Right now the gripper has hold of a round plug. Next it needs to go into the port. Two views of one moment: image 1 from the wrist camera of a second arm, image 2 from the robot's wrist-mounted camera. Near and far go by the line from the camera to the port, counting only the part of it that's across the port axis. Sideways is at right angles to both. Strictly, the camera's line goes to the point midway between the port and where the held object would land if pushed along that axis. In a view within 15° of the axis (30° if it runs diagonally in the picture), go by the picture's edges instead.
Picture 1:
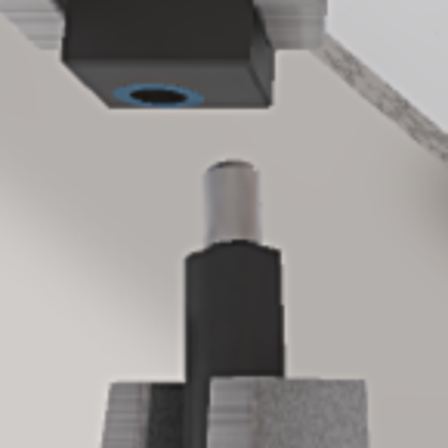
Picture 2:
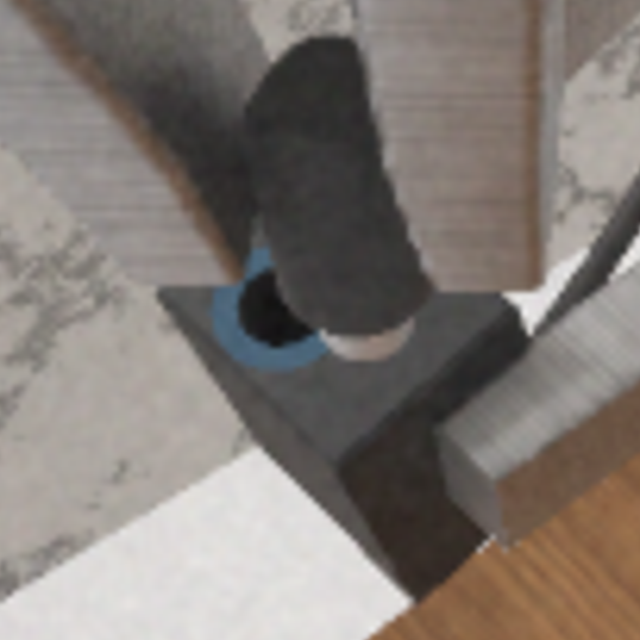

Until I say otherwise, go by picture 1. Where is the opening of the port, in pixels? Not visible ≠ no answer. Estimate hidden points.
x=158, y=96
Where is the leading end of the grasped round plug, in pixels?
x=231, y=166
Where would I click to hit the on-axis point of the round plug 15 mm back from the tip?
x=233, y=263
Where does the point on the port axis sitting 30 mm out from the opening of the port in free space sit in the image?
x=140, y=286
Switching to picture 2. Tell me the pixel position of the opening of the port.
x=282, y=305
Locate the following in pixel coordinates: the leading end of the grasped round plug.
x=367, y=322
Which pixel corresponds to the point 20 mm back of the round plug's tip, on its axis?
x=353, y=237
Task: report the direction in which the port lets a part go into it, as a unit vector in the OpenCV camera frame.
[-0.01, 0.44, 0.90]
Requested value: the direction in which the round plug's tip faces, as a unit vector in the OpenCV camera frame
[-0.13, 0.42, 0.90]
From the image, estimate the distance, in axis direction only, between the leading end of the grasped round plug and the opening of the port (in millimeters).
12.2
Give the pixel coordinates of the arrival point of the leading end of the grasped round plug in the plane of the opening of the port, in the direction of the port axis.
x=390, y=369
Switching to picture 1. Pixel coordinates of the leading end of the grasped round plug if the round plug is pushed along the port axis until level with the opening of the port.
x=236, y=91
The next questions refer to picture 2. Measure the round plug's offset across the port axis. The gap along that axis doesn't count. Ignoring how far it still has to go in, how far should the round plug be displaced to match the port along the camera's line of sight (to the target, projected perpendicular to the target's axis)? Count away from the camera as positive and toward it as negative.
+11.9 mm
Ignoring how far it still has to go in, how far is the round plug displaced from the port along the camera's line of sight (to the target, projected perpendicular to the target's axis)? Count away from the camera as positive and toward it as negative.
-11.9 mm
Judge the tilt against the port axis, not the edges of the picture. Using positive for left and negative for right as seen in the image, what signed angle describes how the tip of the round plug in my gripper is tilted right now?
6°
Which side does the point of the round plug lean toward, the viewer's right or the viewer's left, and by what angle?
The viewer's left, 6°
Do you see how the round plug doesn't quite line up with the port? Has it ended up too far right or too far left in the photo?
It's ended up too far right.
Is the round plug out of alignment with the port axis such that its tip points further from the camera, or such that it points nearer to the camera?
further
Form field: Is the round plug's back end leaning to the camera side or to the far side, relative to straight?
The back end leans 4° to the camera side.
